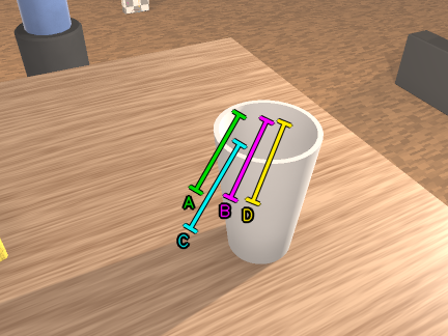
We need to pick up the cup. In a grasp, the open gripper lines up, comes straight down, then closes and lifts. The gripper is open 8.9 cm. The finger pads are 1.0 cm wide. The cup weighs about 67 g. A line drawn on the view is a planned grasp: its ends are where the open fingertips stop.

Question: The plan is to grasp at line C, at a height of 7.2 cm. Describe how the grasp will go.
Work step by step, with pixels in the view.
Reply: Open fingertips: [190, 228] and [239, 143]
Way in: a finger hits the cup at [247, 104].
Answer: A finger hits the cup on the way in.
